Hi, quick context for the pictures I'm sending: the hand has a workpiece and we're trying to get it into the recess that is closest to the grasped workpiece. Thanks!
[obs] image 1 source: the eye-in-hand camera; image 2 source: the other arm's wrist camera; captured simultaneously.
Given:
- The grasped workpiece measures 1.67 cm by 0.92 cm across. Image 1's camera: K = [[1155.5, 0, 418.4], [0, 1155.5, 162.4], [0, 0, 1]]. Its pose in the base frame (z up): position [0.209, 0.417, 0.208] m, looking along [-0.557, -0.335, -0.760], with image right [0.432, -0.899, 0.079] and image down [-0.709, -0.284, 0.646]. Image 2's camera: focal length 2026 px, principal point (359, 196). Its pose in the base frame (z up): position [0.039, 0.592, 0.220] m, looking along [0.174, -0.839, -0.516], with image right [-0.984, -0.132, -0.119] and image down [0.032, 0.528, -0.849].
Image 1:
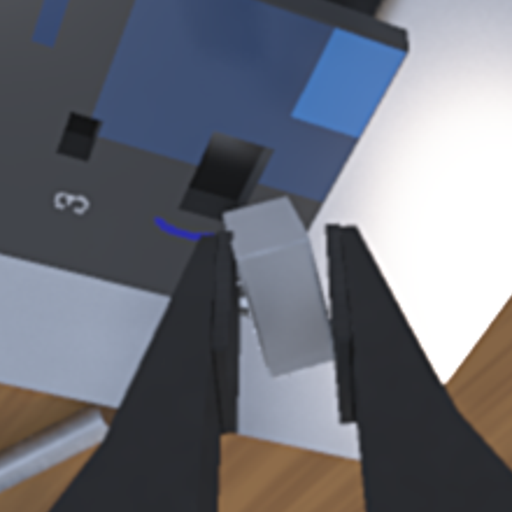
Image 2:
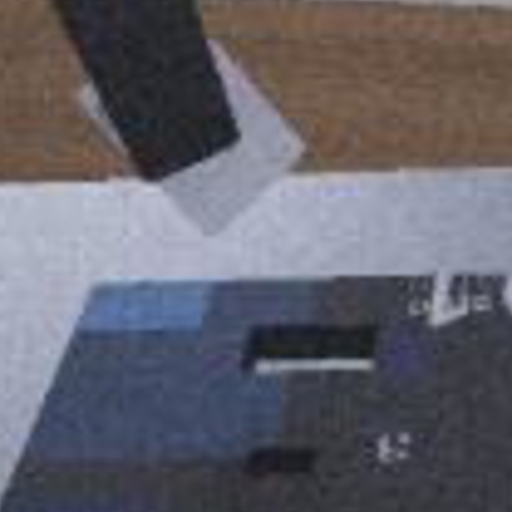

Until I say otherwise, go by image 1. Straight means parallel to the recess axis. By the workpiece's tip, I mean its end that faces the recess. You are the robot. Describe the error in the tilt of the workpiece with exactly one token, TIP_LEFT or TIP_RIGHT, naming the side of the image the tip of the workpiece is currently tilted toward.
TIP_LEFT
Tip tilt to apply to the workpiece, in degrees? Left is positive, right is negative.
-6°
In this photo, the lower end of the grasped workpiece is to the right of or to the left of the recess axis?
right
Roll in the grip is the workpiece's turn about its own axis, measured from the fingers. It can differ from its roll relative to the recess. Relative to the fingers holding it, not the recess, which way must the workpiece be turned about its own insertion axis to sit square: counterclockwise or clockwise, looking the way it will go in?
Clockwise
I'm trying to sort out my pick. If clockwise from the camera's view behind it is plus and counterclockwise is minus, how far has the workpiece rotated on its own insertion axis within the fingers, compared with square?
-10°
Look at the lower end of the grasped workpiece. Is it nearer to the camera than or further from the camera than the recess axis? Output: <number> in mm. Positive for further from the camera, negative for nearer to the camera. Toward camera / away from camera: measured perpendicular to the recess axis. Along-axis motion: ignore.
-4
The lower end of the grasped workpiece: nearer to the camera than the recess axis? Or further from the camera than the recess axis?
nearer
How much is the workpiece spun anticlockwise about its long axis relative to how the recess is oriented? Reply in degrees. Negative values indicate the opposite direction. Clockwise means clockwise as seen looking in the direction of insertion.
34
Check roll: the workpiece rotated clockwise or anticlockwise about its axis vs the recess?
anticlockwise
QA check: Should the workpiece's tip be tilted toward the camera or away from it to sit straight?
The tip should be tilted 29° toward the camera.
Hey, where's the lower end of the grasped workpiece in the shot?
(269, 259)
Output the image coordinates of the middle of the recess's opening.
(225, 179)
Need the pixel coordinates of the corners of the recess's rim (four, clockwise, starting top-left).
(213, 130), (274, 149), (236, 225), (177, 209)
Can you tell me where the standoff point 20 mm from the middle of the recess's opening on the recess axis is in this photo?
(218, 270)
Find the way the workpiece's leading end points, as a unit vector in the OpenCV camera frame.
[-0.23, -0.20, 0.95]
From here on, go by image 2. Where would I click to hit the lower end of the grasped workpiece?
(248, 187)
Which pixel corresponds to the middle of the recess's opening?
(309, 347)
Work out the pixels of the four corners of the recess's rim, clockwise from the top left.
(250, 326), (380, 323), (370, 369), (237, 371)
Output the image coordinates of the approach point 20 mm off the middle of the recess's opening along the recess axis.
(288, 217)
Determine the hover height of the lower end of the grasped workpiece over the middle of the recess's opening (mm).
21 mm
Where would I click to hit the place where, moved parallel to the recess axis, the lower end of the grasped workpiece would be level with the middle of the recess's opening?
(272, 323)
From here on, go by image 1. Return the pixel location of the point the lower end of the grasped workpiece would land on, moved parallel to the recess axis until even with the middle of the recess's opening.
(271, 163)
